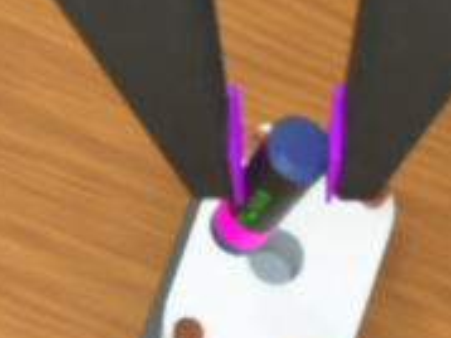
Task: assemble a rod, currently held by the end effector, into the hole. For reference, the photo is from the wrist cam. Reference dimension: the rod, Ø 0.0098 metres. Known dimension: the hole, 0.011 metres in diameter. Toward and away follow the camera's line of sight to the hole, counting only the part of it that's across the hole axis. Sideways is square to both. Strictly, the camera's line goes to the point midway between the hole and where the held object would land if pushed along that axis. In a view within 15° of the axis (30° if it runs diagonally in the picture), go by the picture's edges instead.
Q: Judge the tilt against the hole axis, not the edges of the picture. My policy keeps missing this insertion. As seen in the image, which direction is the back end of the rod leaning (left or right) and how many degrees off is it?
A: Right, 8.4 degrees

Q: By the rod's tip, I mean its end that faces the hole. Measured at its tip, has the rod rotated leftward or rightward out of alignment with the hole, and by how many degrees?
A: Leftward, 8.4°

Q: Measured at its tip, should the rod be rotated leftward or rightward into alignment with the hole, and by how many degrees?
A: Rightward, 8.4°

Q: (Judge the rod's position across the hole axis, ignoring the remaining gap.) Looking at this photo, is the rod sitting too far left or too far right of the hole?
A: It's sitting too far left.

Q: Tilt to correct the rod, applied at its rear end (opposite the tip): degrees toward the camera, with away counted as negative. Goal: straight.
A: 7.8°

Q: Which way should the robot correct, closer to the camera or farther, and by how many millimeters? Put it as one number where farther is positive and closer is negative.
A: +4 mm

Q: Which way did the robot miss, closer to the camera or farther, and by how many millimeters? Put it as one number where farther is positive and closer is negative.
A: -4 mm

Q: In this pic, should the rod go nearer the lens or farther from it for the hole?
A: Farther
